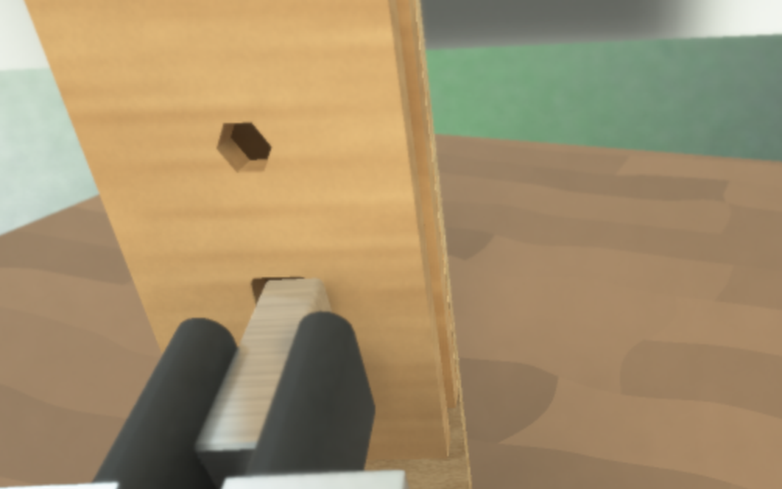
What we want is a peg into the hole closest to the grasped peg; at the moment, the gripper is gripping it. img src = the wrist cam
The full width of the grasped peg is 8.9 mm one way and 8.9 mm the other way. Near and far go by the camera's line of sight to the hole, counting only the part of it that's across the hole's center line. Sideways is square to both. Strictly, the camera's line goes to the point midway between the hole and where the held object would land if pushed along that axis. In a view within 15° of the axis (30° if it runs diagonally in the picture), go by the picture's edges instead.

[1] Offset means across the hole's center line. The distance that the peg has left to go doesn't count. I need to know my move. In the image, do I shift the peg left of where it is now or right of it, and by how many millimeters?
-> Left of it, 2 mm
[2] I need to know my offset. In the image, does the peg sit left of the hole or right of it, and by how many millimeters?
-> Right of it, 2 mm
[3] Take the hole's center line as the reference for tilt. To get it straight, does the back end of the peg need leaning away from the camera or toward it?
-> Toward the camera
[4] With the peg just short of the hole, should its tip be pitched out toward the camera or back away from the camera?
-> Back away from the camera
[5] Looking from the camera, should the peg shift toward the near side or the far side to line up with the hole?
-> Far side
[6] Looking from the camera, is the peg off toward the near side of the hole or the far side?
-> Near side
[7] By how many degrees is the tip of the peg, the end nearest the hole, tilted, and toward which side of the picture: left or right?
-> 6° to the left
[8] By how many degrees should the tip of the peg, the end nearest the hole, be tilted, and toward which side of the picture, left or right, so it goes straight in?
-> 6° to the right
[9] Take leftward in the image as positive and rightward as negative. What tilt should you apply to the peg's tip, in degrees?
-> -6°
